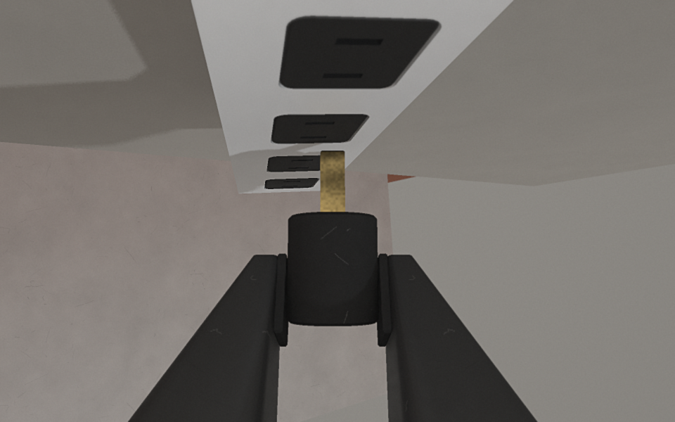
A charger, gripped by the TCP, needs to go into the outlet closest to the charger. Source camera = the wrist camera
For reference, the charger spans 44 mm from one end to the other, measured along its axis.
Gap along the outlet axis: 4 mm
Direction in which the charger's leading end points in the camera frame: [0.00, -0.99, 0.14]
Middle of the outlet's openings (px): (316, 130)
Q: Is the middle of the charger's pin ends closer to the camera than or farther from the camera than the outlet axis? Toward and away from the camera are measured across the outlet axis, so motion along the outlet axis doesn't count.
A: Farther
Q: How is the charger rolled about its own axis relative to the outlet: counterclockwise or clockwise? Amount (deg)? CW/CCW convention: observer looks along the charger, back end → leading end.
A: 9 degrees counterclockwise
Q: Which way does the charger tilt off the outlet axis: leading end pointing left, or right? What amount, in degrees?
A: 3 degrees right
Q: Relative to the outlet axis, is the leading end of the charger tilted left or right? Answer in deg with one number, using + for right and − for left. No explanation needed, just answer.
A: 3
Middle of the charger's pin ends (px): (332, 157)
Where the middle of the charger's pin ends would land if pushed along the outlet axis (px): (331, 143)
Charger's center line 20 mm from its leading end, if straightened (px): (337, 230)
